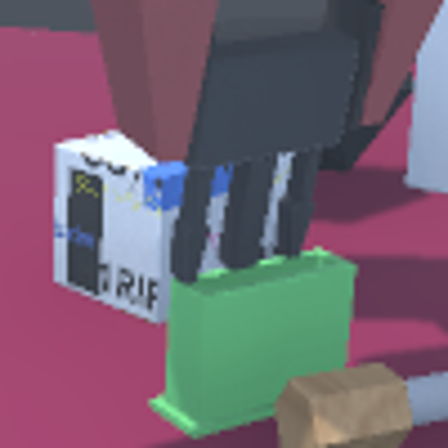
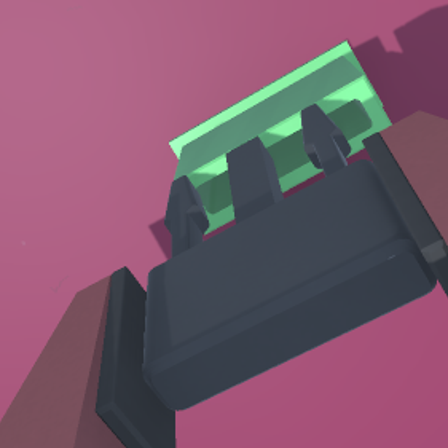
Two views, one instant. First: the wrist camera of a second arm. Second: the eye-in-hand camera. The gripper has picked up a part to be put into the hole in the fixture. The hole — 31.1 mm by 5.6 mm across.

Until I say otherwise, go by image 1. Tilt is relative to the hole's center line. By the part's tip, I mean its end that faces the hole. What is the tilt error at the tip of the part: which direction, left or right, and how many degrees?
Left, 6°
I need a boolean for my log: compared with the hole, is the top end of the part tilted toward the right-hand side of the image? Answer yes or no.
yes
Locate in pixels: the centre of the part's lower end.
(236, 263)
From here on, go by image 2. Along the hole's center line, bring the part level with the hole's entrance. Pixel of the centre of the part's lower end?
(248, 153)
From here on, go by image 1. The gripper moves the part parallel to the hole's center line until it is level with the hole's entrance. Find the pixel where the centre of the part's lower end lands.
(236, 269)
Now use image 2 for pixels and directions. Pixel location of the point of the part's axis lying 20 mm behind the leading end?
(262, 218)
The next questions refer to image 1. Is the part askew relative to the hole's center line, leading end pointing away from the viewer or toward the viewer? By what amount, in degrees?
11° away
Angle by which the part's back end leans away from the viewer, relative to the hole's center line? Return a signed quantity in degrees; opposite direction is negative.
-11
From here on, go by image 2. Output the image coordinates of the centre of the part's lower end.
(249, 155)
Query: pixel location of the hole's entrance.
(282, 157)
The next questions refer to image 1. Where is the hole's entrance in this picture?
(265, 271)
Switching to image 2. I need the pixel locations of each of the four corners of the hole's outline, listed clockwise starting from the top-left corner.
(193, 188), (357, 96), (374, 126), (210, 216)
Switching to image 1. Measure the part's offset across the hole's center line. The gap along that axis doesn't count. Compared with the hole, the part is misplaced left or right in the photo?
Left
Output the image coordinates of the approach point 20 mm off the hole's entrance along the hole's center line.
(273, 169)
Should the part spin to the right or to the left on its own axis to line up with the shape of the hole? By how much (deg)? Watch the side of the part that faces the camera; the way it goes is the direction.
0°
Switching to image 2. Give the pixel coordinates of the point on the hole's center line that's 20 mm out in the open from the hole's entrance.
(291, 195)
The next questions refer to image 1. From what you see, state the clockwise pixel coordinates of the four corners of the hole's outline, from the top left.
(189, 280), (319, 253), (337, 262), (207, 290)
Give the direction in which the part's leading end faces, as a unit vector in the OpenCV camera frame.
[-0.10, 0.86, 0.50]
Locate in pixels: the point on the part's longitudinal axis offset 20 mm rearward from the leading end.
(253, 170)
